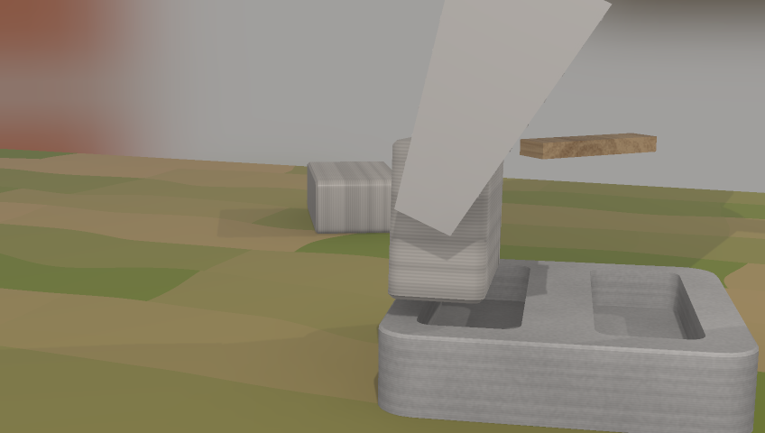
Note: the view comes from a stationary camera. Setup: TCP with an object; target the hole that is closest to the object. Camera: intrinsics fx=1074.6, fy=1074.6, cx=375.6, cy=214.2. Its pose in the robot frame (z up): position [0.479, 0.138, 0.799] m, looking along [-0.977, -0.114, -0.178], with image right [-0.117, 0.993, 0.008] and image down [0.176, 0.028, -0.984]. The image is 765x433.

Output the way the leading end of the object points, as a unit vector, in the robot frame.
[0.08, -0.01, -1.00]

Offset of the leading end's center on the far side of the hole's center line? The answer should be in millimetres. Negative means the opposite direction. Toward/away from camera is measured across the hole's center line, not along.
0.9

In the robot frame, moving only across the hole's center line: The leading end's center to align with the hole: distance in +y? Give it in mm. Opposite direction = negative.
6.4

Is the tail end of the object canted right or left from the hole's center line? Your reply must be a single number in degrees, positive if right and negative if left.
1

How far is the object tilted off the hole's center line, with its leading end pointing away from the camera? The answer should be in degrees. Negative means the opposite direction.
-4

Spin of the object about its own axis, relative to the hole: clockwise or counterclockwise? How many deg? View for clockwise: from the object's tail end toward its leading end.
0 deg

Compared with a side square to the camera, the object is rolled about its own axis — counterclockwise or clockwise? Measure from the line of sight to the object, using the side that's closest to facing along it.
clockwise

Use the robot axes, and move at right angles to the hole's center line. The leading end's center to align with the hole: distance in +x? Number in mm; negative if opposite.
0.7

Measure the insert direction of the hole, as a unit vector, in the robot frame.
[0.00, 0.00, -1.00]
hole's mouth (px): (478, 291)
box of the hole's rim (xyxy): [414, 261, 530, 330]
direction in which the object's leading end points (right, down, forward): [-0.03, 0.99, 0.10]
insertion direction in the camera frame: [-0.01, 0.98, 0.18]
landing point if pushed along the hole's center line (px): (448, 289)
